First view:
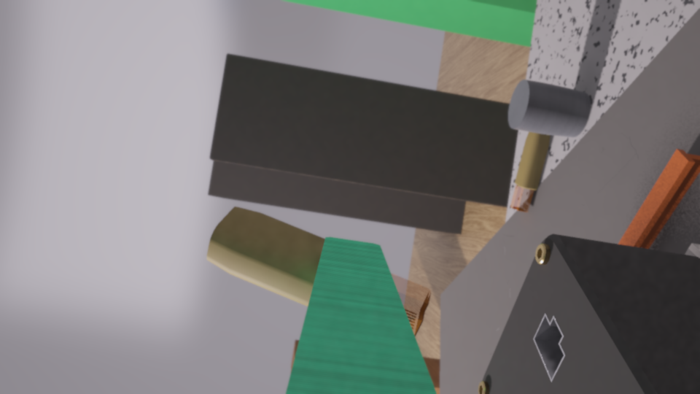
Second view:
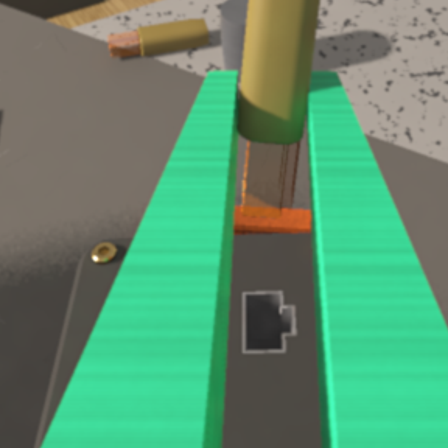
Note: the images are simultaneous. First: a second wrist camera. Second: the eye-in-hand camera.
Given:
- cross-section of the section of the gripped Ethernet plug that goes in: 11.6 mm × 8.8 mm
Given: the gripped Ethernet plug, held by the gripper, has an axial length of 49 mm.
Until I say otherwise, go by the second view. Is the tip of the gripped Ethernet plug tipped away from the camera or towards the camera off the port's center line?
Towards
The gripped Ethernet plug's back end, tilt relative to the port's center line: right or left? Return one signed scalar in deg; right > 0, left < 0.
6
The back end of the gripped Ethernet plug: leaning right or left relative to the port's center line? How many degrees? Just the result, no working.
Right, 6°
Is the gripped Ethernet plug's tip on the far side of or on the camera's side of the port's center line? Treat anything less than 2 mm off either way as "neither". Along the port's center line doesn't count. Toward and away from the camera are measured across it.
Far side
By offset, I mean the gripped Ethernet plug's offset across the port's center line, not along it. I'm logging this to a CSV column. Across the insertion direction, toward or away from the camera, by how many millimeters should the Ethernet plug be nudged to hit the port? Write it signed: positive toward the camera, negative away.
4.6
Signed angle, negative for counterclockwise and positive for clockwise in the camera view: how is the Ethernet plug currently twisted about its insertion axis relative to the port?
2°
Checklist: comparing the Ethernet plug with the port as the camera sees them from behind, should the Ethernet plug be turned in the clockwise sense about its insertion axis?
No
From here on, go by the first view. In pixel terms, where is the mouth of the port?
x=548, y=346
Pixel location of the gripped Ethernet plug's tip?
x=421, y=314
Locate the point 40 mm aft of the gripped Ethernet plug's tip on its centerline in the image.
x=258, y=248
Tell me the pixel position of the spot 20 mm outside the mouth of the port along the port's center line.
x=461, y=334
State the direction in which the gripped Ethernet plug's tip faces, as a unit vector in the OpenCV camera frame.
[0.93, 0.37, -0.08]
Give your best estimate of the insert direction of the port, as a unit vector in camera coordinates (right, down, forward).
[0.98, 0.16, 0.08]
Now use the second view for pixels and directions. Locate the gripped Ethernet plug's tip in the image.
x=261, y=199
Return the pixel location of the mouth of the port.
x=263, y=321
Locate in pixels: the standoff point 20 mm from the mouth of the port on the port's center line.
x=262, y=251
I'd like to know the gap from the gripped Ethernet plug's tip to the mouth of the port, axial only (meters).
0.0283 m
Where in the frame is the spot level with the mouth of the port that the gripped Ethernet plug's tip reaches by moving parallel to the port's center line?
x=262, y=300
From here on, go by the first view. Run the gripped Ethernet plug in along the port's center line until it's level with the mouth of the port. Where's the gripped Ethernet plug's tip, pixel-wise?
x=541, y=331
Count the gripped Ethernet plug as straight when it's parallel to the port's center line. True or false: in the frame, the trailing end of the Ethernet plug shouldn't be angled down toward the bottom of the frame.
False
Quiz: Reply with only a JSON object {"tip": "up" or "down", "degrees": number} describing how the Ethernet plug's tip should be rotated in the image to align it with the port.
{"tip": "up", "degrees": 14}
